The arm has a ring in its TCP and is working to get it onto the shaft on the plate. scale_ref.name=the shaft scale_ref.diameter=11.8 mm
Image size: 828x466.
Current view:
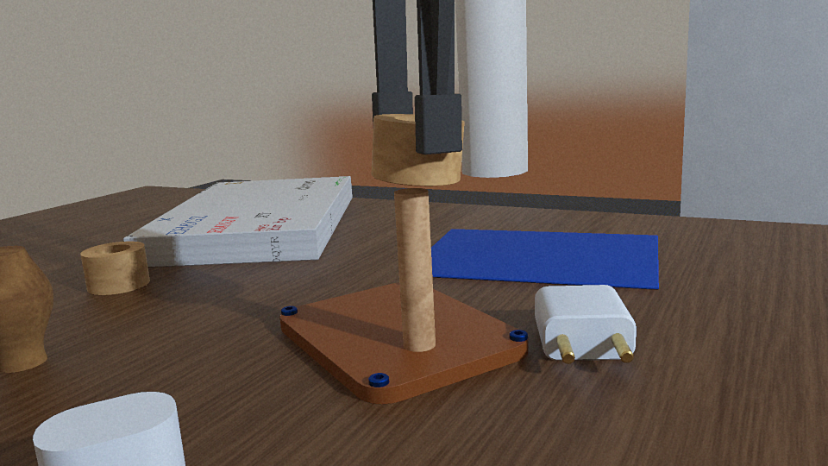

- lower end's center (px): (415, 177)
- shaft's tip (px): (411, 191)
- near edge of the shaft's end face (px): (411, 194)
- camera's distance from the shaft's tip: 23.7 cm
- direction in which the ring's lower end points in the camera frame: [-0.06, 0.96, 0.26]
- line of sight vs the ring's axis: 79.4°
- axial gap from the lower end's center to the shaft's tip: 4.6 mm
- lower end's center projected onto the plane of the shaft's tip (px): (416, 190)
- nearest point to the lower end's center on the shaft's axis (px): (410, 178)
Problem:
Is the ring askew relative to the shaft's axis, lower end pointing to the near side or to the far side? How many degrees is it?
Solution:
far side, 0.9°
